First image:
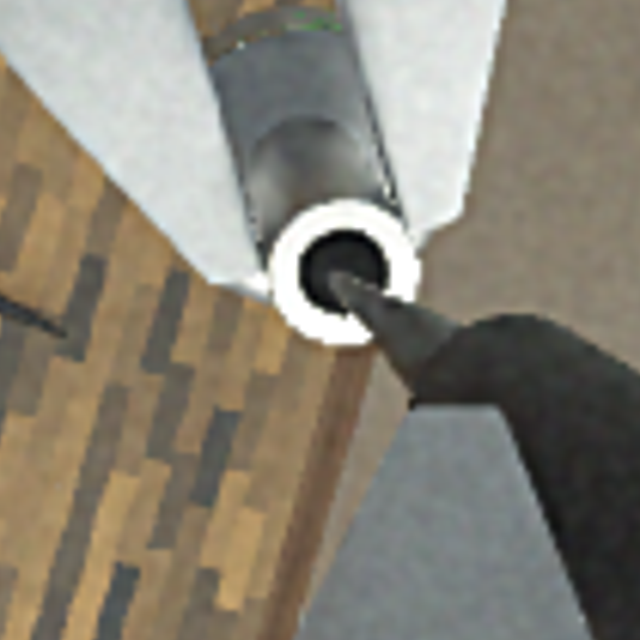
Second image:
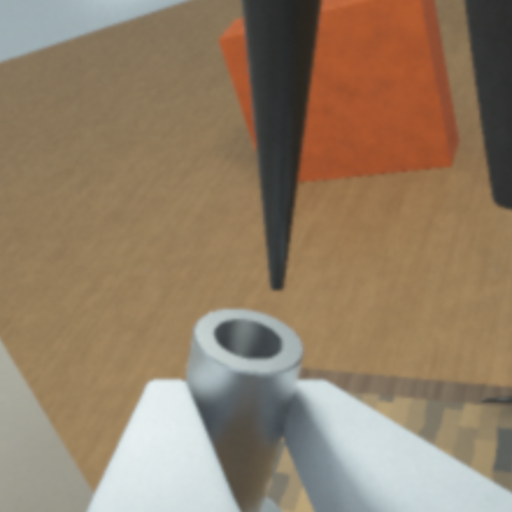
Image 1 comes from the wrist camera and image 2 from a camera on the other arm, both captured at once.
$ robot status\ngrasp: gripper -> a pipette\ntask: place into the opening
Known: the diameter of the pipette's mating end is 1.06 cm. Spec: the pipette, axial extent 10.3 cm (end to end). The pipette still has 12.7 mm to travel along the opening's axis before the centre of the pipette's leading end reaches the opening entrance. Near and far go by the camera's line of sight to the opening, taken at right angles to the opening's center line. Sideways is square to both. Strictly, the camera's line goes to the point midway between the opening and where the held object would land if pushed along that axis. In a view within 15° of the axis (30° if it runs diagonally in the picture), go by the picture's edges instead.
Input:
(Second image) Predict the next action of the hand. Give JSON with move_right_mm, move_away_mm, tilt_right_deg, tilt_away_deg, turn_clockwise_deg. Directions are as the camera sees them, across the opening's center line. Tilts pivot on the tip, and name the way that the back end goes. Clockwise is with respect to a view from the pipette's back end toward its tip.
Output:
{"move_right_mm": -2.6, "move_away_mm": 2.7, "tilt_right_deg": 9, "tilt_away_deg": 5, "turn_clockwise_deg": 0}
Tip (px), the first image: (335, 278)
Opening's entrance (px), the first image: (343, 272)
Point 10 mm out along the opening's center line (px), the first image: (352, 297)
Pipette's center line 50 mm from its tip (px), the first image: (499, 408)
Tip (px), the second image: (277, 287)
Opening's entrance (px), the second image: (247, 338)
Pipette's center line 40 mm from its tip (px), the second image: (281, 25)
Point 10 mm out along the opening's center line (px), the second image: (258, 289)
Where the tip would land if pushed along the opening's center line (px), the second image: (262, 351)
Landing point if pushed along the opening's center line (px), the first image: (325, 248)
